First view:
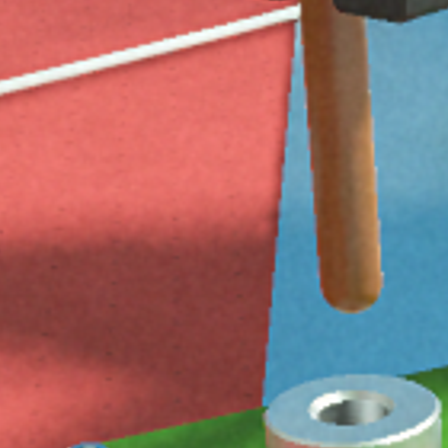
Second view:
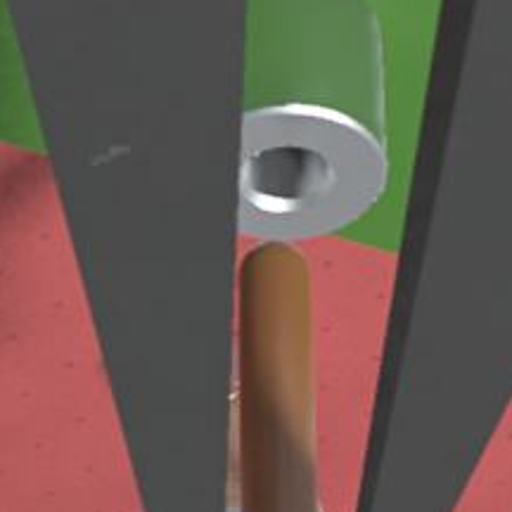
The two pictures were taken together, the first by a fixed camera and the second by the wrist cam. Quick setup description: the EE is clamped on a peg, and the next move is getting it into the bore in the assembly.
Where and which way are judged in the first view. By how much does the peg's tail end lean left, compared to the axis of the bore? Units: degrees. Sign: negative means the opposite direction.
0
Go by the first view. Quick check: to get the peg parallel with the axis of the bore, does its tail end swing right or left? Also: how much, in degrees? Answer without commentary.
0°
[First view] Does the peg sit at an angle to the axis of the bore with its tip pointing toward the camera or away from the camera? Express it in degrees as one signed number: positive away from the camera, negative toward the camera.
0
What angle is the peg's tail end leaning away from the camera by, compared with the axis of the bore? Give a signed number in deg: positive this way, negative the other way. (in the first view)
0
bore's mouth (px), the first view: (352, 407)
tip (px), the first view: (352, 310)
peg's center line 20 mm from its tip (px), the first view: (340, 134)
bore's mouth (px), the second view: (286, 179)
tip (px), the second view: (273, 247)
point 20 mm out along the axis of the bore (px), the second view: (290, 352)
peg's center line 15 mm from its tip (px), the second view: (276, 384)
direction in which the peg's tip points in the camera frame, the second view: [0.00, -0.92, 0.39]
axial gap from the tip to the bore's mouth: 10.2 mm
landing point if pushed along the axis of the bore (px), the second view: (271, 160)
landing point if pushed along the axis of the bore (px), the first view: (358, 396)
